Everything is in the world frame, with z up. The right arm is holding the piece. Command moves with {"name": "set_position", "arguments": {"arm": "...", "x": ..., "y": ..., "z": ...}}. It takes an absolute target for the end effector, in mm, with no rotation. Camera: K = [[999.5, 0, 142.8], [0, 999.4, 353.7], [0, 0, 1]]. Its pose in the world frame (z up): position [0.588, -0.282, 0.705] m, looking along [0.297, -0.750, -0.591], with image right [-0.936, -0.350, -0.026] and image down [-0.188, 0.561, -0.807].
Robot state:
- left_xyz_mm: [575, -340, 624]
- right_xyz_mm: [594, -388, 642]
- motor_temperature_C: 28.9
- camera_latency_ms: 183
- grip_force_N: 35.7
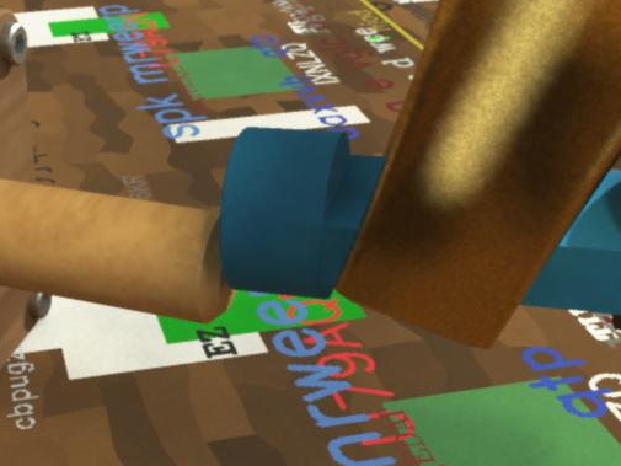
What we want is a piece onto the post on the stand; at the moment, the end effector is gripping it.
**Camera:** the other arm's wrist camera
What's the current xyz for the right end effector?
[594, -388, 642]
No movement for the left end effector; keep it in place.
{"name": "set_position", "arguments": {"arm": "left", "x": 575, "y": -340, "z": 624}}
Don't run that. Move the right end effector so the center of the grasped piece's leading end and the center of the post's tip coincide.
{"name": "set_position", "arguments": {"arm": "right", "x": 595, "y": -387, "z": 633}}
